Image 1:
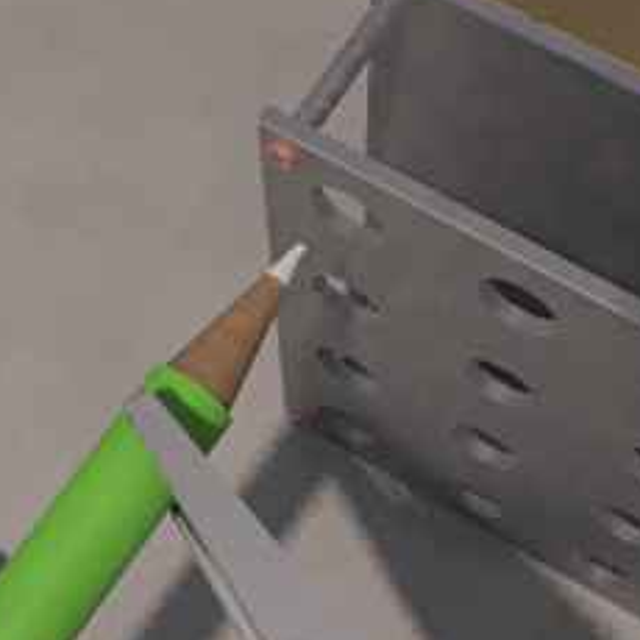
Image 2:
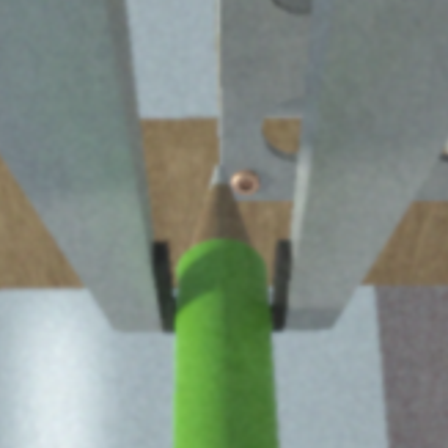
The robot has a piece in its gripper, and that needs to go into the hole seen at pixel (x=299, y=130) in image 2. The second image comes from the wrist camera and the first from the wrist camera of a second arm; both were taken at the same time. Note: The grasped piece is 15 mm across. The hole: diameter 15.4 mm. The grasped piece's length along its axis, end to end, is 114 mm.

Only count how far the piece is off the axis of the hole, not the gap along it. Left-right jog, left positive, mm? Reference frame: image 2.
-16.0 mm

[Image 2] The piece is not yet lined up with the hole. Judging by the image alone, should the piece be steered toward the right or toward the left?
Toward the right

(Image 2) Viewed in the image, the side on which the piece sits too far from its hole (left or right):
Left

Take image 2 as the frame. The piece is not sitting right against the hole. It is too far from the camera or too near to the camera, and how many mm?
Too near to the camera, by 2.4 mm.

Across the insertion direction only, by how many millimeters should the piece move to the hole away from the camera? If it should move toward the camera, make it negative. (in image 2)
+2.4 mm

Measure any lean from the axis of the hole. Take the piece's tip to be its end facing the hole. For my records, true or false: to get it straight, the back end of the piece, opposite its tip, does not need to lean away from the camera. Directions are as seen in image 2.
True

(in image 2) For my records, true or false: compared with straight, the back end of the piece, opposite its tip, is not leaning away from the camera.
False
